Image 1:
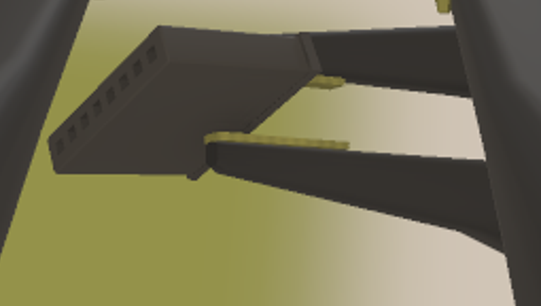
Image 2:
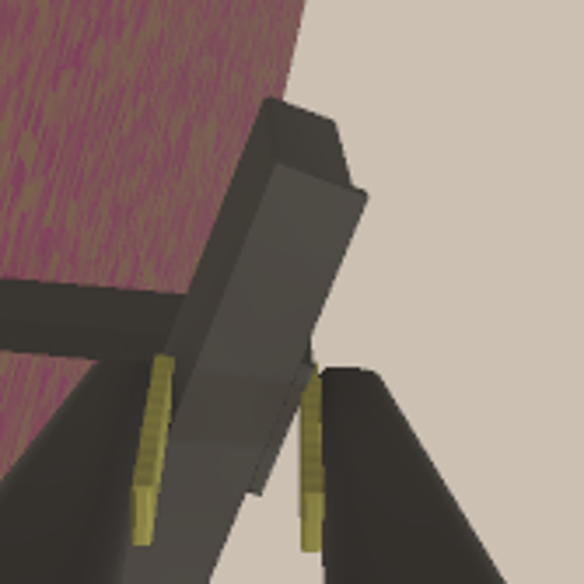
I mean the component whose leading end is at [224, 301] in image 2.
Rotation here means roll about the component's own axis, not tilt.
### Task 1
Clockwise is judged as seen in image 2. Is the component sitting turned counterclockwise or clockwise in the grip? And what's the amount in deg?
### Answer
Clockwise, 19 degrees

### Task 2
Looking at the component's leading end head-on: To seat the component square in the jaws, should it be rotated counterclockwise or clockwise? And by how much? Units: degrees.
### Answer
Clockwise, 19 degrees
